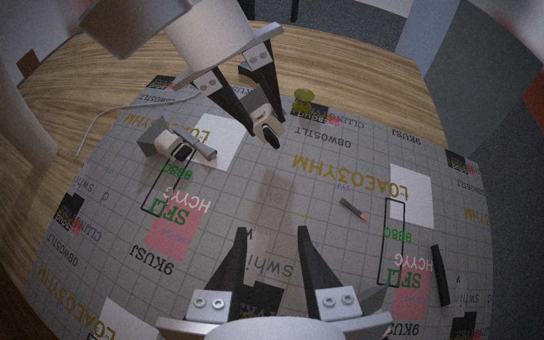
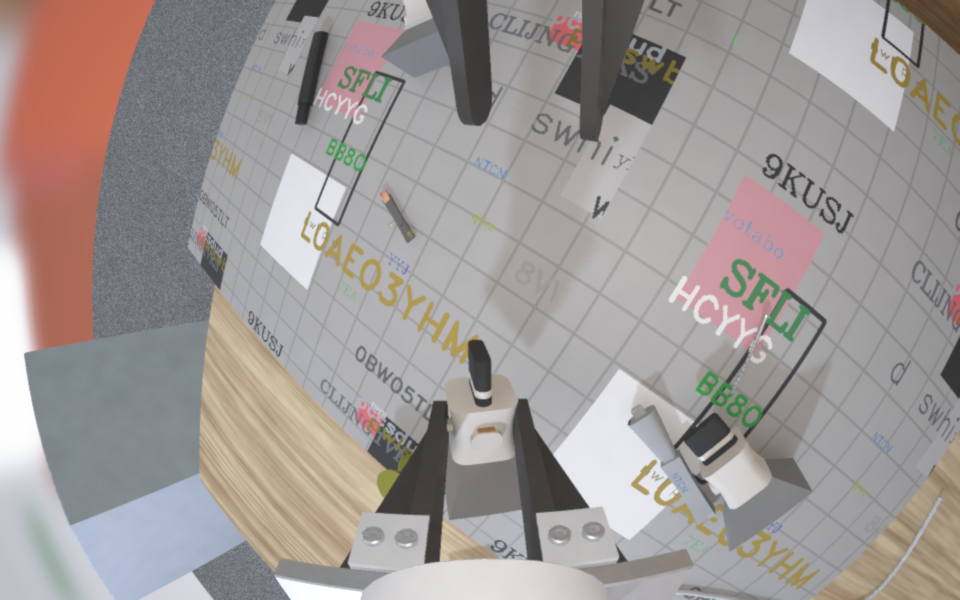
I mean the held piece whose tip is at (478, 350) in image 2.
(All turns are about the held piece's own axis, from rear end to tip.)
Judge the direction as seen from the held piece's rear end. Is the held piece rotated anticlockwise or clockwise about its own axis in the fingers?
clockwise
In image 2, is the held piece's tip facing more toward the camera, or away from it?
toward
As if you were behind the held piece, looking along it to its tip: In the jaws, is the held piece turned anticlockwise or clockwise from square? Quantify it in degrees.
clockwise, 9.2°
